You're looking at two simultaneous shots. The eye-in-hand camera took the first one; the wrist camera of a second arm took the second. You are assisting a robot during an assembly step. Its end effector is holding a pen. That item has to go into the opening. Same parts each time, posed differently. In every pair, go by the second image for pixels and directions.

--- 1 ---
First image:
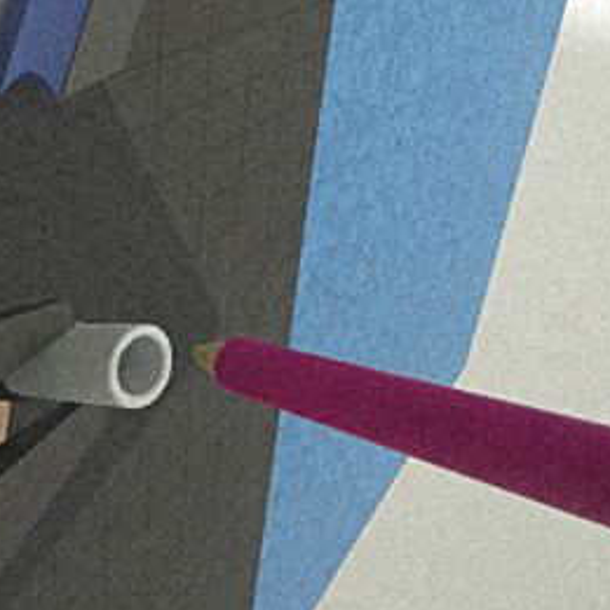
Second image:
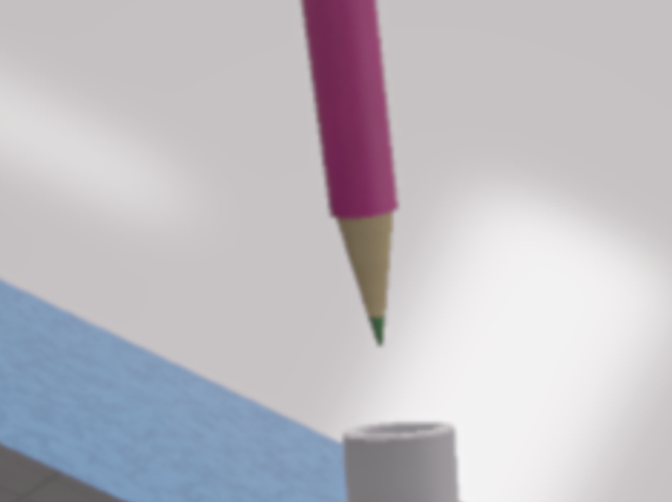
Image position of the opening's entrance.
(399, 427)

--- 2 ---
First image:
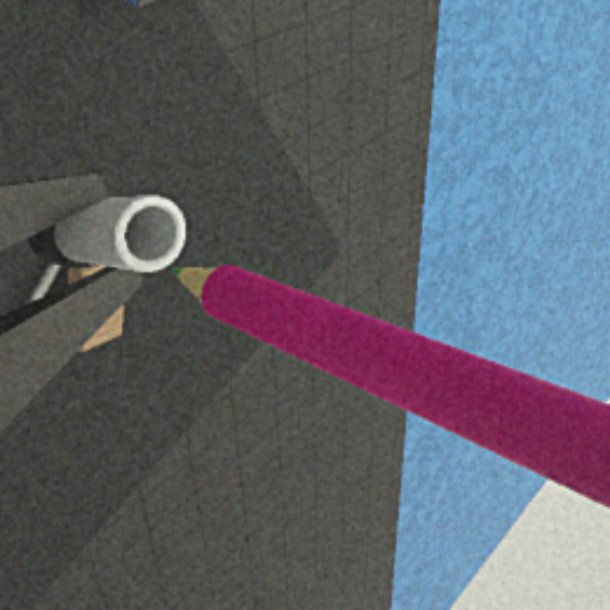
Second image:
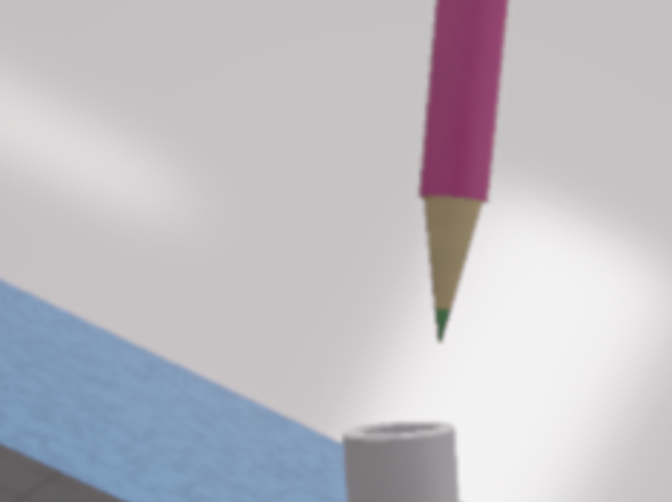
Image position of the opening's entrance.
(399, 427)

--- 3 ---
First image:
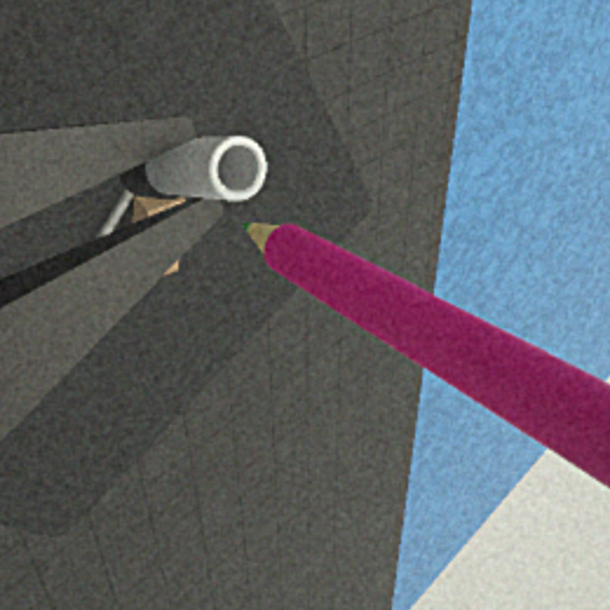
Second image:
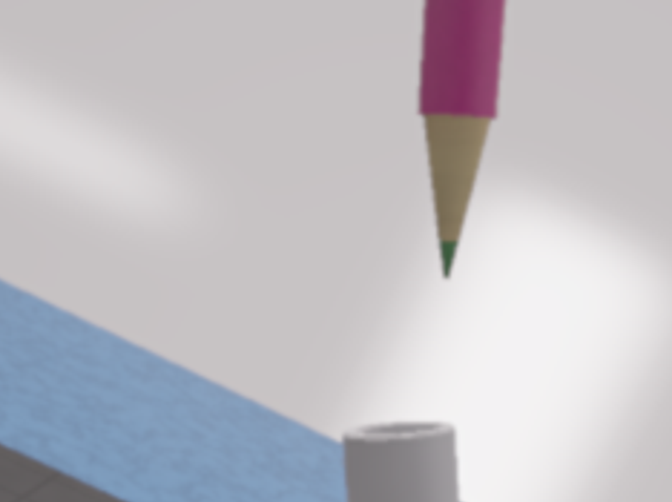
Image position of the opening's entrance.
(399, 427)
